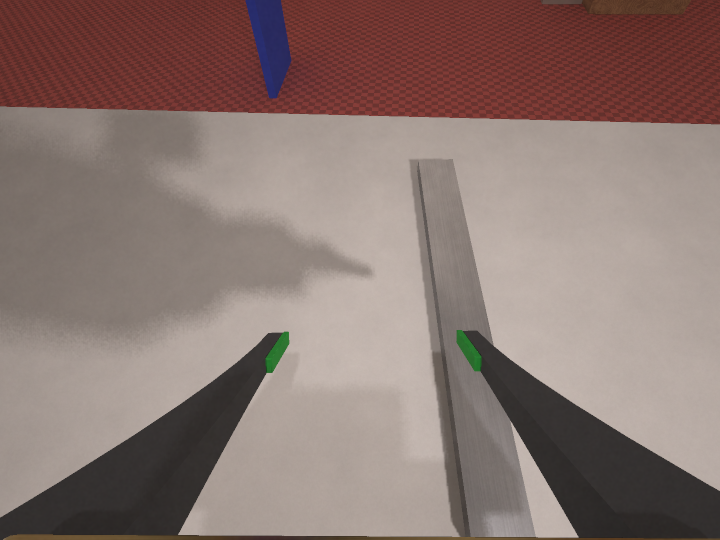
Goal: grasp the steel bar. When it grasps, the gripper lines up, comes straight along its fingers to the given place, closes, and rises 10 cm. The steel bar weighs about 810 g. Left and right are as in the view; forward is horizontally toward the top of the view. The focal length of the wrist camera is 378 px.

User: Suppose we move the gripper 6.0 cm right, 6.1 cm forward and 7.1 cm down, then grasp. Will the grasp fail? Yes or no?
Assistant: No

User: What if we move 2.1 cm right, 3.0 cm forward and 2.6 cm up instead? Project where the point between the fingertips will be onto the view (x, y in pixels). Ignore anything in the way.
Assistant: (420, 245)

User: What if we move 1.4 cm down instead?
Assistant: (372, 349)
